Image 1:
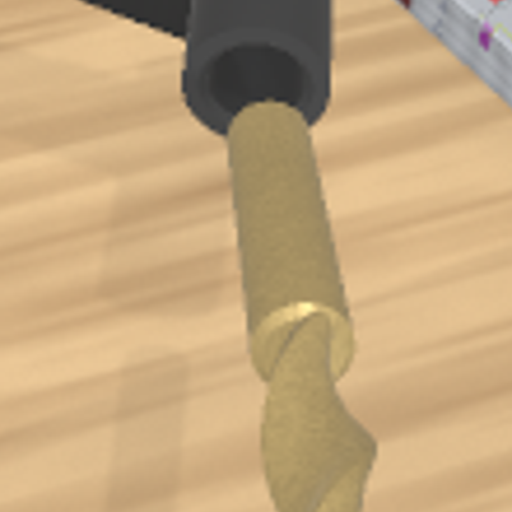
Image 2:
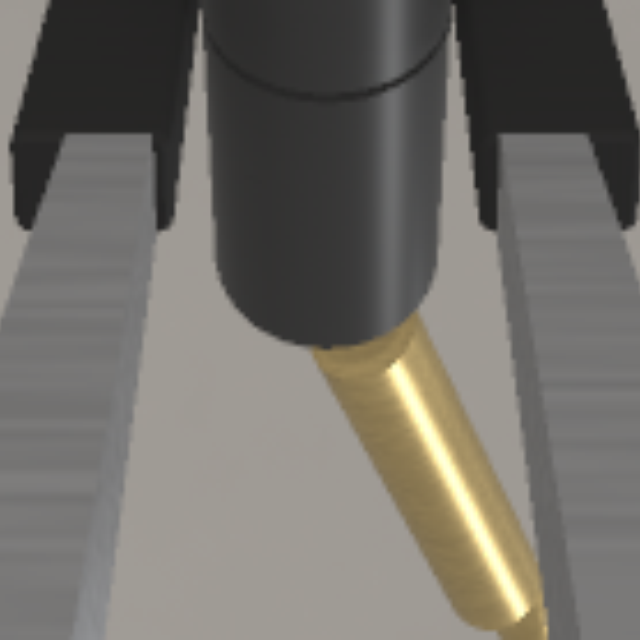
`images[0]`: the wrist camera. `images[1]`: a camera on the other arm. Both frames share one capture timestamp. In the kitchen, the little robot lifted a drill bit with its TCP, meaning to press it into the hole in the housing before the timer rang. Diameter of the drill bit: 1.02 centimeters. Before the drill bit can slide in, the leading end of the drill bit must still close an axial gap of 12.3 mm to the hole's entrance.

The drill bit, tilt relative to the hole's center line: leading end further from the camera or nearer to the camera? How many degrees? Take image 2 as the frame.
Nearer, 3°
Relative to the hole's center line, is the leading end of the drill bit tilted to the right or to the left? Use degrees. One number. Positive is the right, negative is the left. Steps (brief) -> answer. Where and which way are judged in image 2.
Leading end at [358, 319]
50 mm back along its center line: [494, 581]
If it were straight, that would be at [353, 611]
The difference has a component of 140.4 px to the right
At about 9.48 px/mm, that's 140.4 / 9.48 = 14.8 mm
Its back end leans asin(14.8 / 50) = 17° that way, so its leading end points to the left
Final answer: -17
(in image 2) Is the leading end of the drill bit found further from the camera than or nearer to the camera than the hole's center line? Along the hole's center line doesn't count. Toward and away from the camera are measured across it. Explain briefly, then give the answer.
Image 2: leading end at [358, 319], hole at [326, 245]
Image 1: leading end at [268, 136], hole at [256, 87]
Let g be the gap along the axis, d the offset away from image 2's camera, and s the offset to the right in image 2
s ≈ 2.8 mm
In image 2 it looks 6.1 mm out along the axis: 0.59 g - 0.81 d + 0.01 s = 6.1
In image 1 it looks 5.7 mm out along the axis: 0.63 g + 0.13 d - 0.77 s = 5.7
Solving: g = 12.2 mm, d = 1.4 mm
Final answer: Further
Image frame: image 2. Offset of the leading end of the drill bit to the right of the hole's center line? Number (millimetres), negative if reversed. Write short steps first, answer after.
Leading end at [358, 319], hole at [326, 245]
Gap along the axis ≈ 12.3 mm
Pushed straight in, it lands at [359, 231]
Its miss has a component of 33.2 px to the right
Scale that way ≈ 11.67 px/mm
Offset = 33.2 / 11.67 = 2.8 mm
Final answer: 2.8
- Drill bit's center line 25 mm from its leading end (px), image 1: [283, 231]
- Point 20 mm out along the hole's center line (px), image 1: [247, 193]
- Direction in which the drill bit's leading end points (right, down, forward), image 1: [-0.12, -0.48, 0.87]
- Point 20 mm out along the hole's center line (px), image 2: [326, 385]
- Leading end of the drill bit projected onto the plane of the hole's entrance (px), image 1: [272, 73]
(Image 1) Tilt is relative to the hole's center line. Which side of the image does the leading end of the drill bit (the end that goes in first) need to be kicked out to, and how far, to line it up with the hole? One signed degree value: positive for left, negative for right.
-5°
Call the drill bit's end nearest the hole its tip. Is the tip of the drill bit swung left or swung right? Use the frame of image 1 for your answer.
It's swung left.
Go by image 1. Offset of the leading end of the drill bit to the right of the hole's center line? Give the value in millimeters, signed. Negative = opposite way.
1.9
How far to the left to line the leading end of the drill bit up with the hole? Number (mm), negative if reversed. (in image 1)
1.9
